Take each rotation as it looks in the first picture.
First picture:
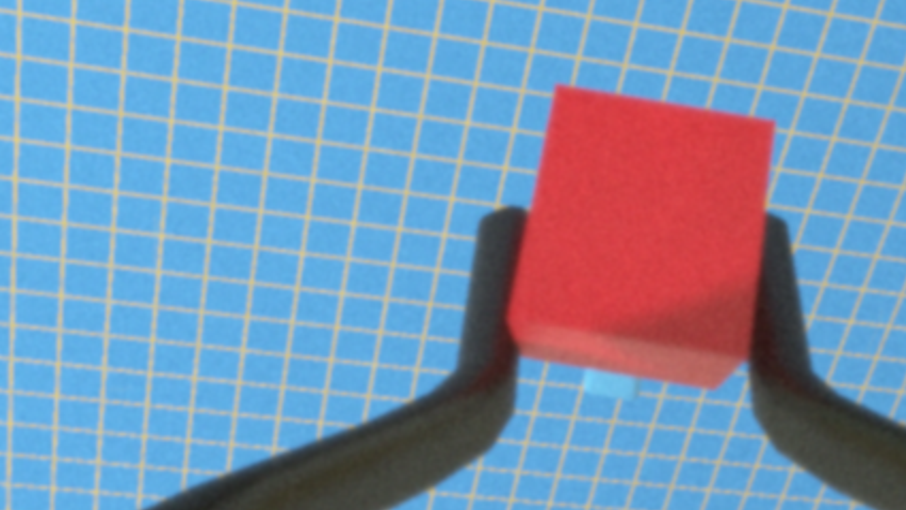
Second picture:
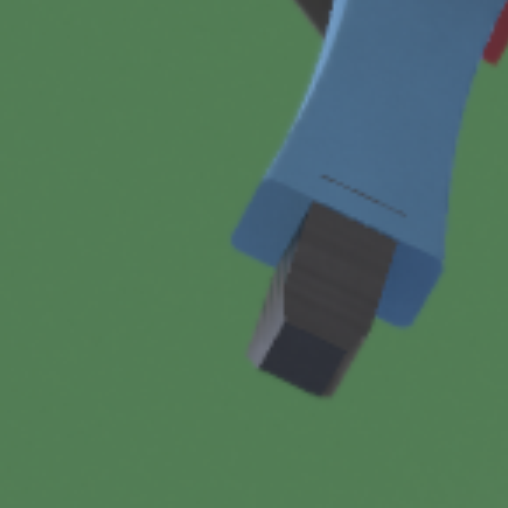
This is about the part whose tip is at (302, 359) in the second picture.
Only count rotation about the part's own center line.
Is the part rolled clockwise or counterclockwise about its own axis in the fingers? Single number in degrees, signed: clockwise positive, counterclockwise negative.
9
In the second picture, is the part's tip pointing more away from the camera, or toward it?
Toward
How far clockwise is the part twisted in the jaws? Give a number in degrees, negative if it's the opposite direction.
9
